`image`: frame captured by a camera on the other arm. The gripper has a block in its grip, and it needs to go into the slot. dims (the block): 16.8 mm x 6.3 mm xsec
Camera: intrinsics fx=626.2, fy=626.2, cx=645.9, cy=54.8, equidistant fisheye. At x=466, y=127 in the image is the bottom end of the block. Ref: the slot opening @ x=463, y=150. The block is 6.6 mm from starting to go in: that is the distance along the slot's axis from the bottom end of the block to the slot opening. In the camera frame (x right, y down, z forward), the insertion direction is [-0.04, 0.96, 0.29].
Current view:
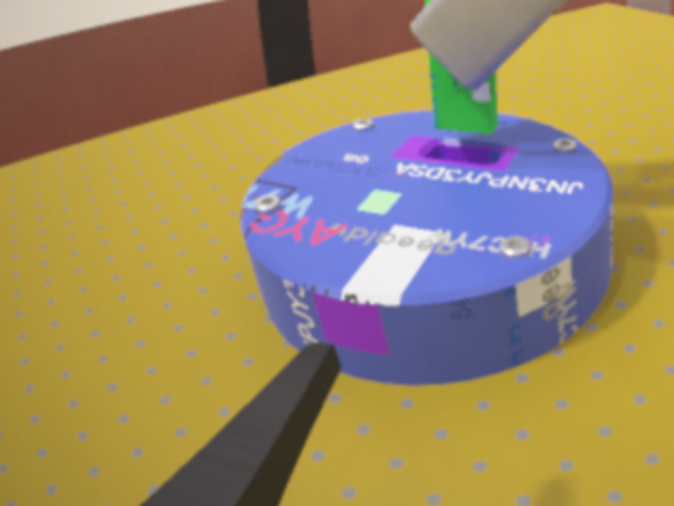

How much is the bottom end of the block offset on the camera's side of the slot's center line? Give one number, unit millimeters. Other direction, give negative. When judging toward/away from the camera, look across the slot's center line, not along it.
-1
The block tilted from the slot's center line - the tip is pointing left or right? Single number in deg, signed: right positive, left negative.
0
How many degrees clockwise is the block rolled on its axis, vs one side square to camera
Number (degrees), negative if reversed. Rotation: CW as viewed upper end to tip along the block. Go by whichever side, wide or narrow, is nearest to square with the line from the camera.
22
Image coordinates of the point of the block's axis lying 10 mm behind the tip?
x=464, y=92
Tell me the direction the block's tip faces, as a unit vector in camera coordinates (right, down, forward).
[-0.04, 0.96, 0.29]
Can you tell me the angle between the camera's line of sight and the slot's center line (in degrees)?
65
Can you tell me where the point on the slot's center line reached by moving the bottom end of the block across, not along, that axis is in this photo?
x=461, y=128
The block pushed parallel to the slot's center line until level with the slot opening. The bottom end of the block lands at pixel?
x=468, y=149
